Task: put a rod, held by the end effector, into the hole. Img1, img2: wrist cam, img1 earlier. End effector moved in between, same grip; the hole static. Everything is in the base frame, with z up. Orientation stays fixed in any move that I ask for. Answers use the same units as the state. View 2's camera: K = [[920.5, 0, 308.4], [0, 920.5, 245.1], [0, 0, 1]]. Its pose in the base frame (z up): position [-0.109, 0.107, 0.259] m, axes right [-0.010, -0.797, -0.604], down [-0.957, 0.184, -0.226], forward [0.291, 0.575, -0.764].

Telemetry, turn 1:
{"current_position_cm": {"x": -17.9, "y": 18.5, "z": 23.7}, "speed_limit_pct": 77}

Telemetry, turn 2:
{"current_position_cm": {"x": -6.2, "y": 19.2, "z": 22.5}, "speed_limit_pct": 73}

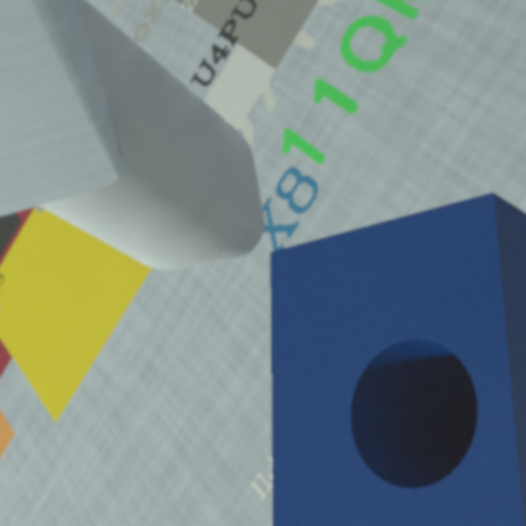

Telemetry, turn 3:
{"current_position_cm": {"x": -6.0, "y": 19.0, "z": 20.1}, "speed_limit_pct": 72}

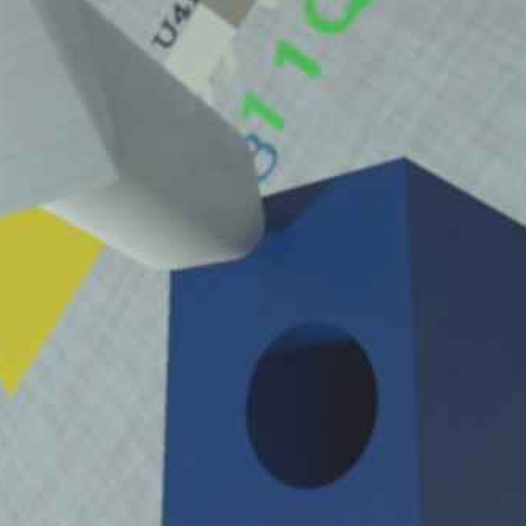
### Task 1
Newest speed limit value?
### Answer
72%
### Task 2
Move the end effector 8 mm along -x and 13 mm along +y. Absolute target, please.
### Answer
{"x": -6.8, "y": 20.3, "z": 20.1}
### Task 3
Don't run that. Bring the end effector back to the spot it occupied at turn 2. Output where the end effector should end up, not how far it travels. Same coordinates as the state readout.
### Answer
{"x": -6.2, "y": 19.2, "z": 22.5}
